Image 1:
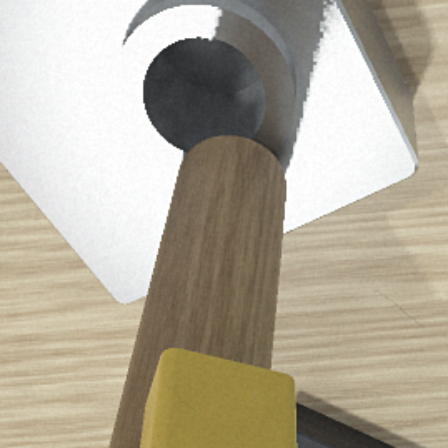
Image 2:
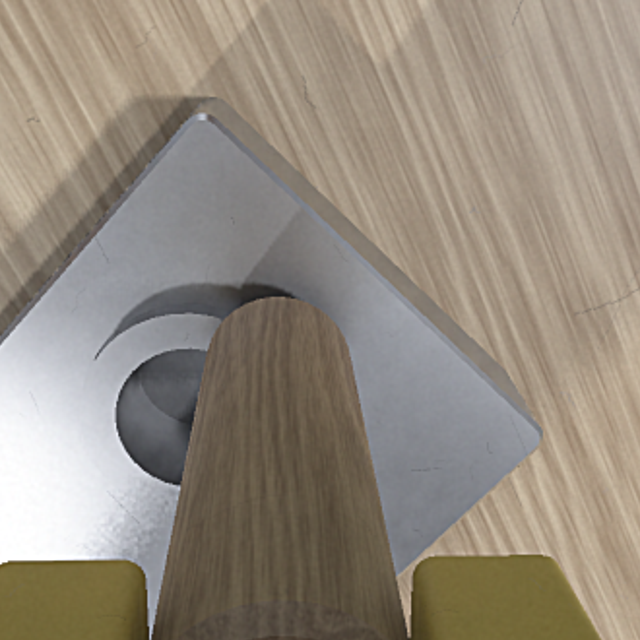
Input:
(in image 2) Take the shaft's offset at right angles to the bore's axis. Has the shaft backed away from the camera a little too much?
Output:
No
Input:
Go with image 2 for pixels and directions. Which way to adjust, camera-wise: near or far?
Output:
Far.
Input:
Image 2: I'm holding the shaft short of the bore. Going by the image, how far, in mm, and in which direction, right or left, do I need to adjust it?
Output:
13 mm, left
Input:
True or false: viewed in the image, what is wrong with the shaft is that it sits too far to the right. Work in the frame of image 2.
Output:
True
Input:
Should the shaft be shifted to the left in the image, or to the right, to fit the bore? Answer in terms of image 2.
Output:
It should be shifted to the left.
